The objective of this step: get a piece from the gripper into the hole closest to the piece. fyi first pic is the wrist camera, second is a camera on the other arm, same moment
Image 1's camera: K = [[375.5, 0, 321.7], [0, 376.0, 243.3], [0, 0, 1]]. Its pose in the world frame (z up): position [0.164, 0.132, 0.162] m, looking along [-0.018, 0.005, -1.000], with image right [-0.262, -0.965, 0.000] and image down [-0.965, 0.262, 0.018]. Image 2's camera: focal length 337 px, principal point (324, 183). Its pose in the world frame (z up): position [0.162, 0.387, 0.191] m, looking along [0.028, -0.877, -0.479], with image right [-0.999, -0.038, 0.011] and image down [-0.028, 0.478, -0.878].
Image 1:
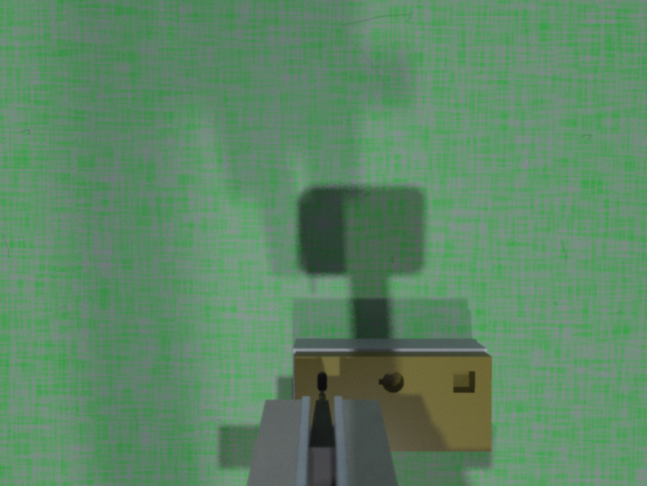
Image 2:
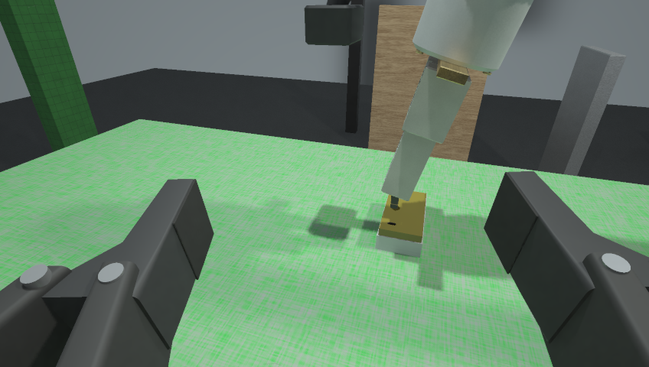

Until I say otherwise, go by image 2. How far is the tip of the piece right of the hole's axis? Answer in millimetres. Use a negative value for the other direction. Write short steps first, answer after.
Tip at (393, 207), hole at (391, 223)
Gap along the axis ≈ 16.3 mm
Pushed straight in, it lands at (391, 223)
Its miss has a component of 0.0 px right
Scale that way ≈ 1.18 px/mm
Offset = 0.0 / 1.18 = 0.0 mm
=> 0.0
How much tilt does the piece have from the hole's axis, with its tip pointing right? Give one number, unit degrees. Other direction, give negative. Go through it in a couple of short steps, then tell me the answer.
Tip at (393, 207)
10 mm back along its center line: (395, 197)
If it were straight, that would be at (395, 197)
The difference has a component of 0.0 px right
At about 1.24 px/mm, that's 0.0 / 1.24 = 0.0 mm
Its rear end leans asin(0.0 / 10) = 0° that way
=> 0
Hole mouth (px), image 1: (322, 382)
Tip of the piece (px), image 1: (322, 400)
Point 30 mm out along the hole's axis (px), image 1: (322, 421)
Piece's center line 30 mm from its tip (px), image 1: (322, 452)
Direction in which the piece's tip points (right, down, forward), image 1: [0.00, -0.02, 1.00]
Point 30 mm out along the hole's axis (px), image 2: (395, 193)
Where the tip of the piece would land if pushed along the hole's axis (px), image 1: (322, 382)
